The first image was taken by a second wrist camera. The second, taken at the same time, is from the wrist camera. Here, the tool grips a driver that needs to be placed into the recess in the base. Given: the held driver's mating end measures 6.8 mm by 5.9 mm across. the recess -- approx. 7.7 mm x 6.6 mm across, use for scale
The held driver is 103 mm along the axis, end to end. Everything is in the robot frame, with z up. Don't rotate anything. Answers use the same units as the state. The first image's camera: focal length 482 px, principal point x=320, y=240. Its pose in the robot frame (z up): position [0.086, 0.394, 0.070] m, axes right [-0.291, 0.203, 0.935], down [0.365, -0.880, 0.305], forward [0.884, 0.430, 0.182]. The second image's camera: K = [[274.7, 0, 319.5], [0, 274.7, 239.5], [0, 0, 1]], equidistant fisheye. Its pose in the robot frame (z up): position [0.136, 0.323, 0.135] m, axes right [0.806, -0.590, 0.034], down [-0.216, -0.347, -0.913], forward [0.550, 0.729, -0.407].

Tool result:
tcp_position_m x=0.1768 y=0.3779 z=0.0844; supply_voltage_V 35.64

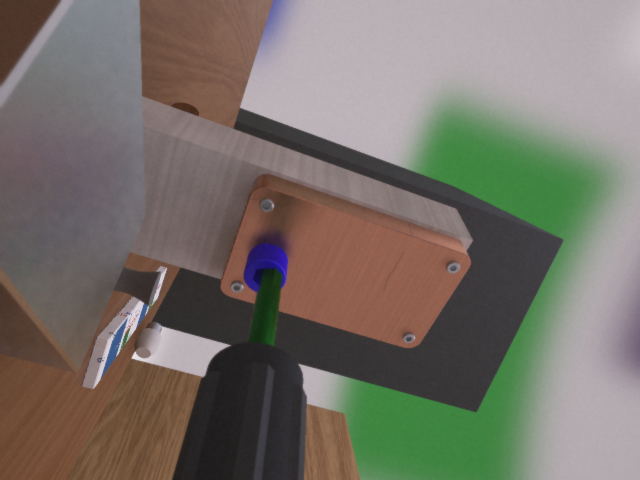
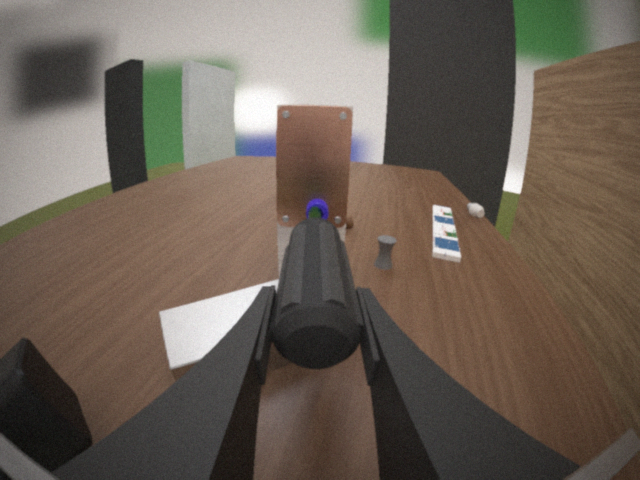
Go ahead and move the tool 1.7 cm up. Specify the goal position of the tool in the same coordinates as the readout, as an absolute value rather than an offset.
x=0.1768 y=0.3779 z=0.1014
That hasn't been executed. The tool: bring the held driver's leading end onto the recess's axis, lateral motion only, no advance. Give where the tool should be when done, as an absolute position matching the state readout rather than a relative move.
x=0.1781 y=0.3770 z=0.0827
